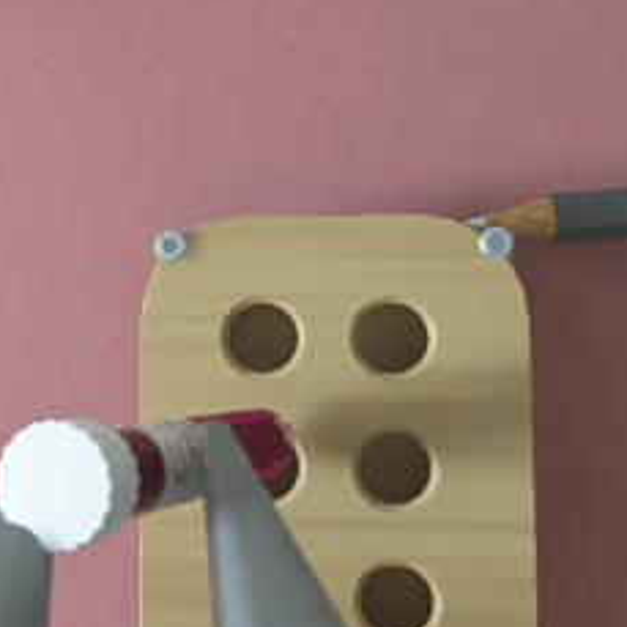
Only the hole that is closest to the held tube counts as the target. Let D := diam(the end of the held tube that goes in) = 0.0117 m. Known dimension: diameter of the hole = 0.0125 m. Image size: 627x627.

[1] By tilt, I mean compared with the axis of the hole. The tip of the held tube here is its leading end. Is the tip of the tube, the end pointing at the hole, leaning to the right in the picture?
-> Yes
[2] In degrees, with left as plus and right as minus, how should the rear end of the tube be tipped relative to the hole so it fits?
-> -17.8°
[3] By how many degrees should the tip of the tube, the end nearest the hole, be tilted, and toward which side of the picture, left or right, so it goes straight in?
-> 17.8° to the left
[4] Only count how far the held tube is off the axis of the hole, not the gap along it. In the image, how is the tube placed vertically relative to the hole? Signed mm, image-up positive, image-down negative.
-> +4.7 mm
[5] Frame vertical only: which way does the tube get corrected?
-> Toward the bottom
